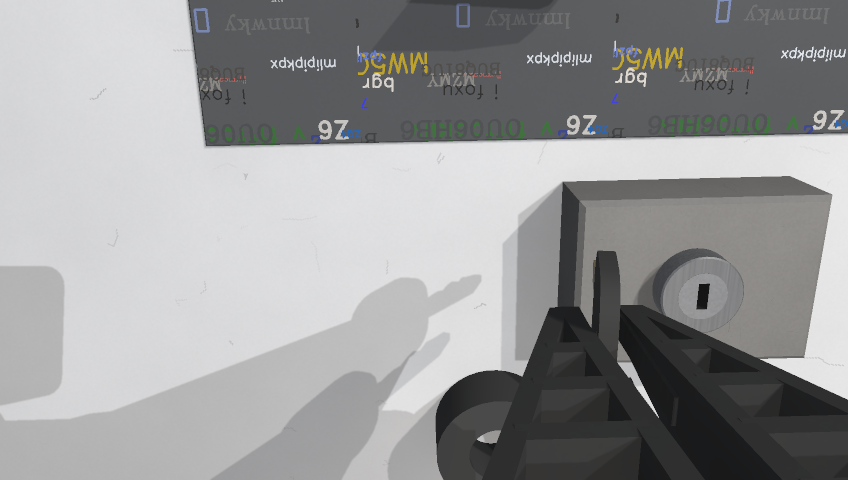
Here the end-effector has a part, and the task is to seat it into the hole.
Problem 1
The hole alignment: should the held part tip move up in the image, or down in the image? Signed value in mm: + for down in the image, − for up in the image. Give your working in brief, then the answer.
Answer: Tip at (598, 264), hole at (702, 296)
Gap along the axis ≈ 11.5 mm
Pushed straight in, it lands at (586, 248)
Its miss has a component of 49.5 px up in the image
Scale that way ≈ 3.75 px/mm
Offset = 49.5 / 3.75 = 13.2 mm
Answer: 13.2

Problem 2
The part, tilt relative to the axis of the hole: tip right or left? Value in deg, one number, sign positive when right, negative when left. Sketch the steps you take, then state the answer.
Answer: Tip at (598, 264)
30 mm back along its center line: (603, 318)
If it were straight, that would be at (637, 319)
The difference has a component of 33.3 px left
At about 5.23 px/mm, that's 33.3 / 5.23 = 6.4 mm
Its rear end leans asin(6.4 / 30) = 12° that way, so its tip points right
Answer: 12

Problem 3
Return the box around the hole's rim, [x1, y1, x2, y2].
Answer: [696, 283, 709, 309]

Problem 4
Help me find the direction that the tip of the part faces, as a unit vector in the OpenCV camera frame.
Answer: [0.20, -0.32, 0.93]
